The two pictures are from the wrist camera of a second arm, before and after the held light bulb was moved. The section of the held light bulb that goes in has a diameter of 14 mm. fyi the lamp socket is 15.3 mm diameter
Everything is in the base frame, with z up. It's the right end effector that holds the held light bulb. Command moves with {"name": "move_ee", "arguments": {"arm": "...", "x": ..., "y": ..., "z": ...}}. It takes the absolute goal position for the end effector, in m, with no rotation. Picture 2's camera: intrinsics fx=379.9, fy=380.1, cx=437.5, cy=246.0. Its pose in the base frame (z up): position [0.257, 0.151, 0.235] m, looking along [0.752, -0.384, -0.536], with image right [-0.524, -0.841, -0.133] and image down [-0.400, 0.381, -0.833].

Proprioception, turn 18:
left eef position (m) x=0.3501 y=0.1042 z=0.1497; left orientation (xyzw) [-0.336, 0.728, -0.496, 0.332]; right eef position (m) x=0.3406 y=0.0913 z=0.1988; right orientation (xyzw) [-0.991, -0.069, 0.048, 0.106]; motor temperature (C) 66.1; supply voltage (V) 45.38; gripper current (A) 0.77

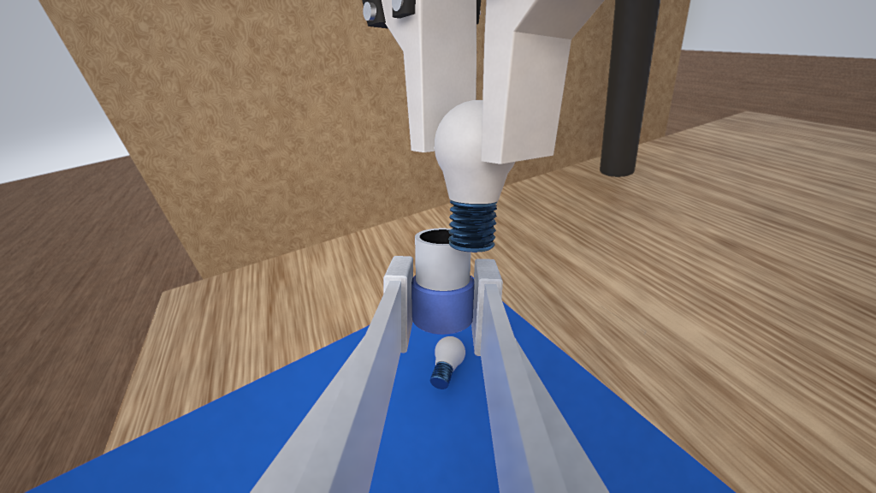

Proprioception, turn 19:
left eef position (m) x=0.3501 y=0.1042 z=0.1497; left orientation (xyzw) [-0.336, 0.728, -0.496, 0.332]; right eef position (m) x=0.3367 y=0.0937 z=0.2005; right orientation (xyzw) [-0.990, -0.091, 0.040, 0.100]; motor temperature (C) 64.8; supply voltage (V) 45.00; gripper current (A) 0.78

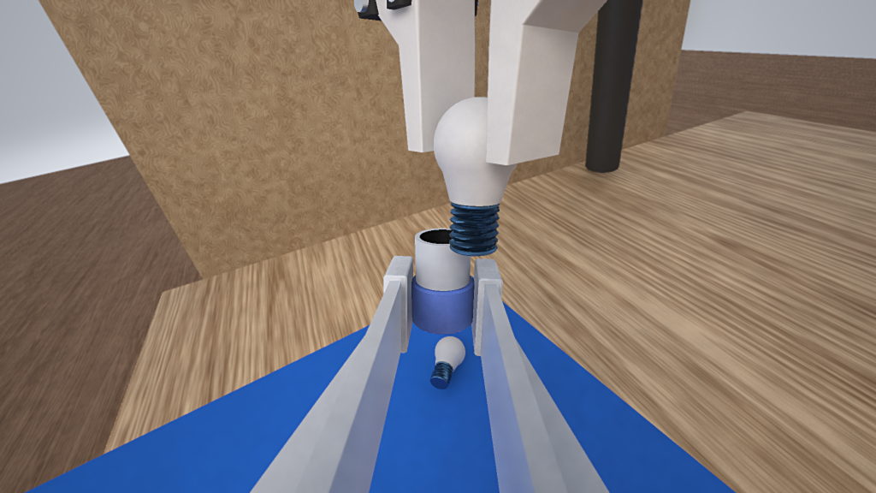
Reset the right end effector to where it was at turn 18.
{"name": "move_ee", "arguments": {"arm": "right", "x": 0.3406, "y": 0.0913, "z": 0.1988}}
